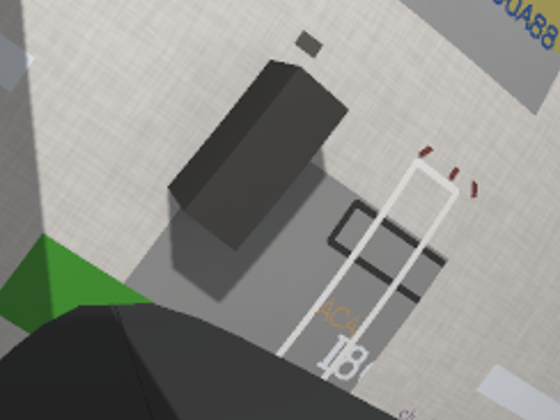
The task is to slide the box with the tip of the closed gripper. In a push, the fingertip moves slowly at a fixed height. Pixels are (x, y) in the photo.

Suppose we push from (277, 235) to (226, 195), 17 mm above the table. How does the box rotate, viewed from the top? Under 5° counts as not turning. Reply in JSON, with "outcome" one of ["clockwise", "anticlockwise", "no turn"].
{"outcome": "clockwise"}
